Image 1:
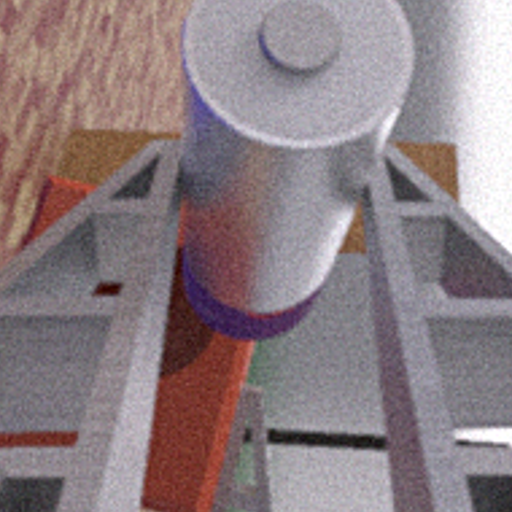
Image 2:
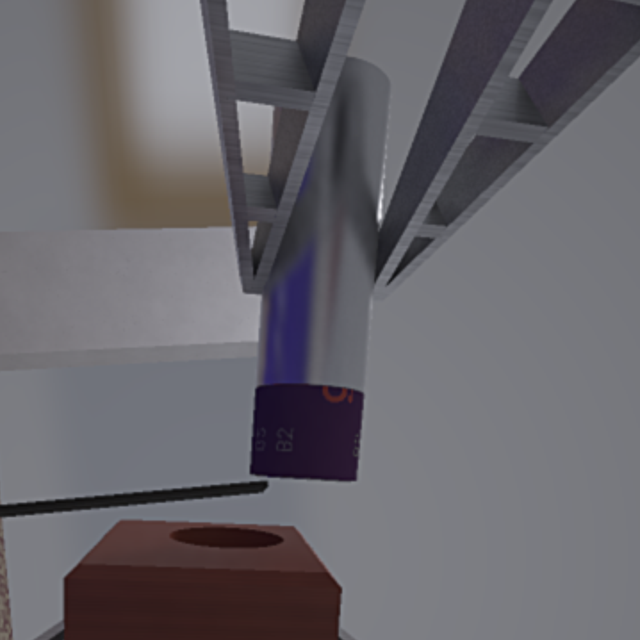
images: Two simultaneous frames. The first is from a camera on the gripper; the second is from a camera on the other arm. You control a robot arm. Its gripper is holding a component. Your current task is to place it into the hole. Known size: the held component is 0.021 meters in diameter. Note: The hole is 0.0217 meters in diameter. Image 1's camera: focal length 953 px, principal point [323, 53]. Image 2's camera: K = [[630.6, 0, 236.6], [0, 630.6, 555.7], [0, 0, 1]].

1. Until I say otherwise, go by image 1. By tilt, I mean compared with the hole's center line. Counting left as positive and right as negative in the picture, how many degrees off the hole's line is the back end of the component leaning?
-2.1°
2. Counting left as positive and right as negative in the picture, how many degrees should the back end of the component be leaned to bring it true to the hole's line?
2.1°
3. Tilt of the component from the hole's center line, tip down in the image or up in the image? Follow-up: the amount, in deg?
3.8° down
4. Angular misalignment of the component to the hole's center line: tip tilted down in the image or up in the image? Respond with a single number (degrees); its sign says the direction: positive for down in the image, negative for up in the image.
3.8
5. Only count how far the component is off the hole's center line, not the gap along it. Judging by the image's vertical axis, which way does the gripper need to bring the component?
Down
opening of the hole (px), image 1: [152, 308]
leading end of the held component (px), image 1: [253, 271]
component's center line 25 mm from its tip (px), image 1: [264, 215]
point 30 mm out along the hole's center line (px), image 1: [135, 263]
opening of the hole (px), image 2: [226, 536]
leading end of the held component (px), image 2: [302, 479]
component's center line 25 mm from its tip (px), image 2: [312, 347]
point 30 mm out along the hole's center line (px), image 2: [233, 371]
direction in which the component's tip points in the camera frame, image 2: [-0.06, 0.99, 0.14]
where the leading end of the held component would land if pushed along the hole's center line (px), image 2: [298, 533]
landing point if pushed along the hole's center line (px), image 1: [251, 287]
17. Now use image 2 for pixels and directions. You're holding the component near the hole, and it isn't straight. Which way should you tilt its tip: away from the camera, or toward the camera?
away
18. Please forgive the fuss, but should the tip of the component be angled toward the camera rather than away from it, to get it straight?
No
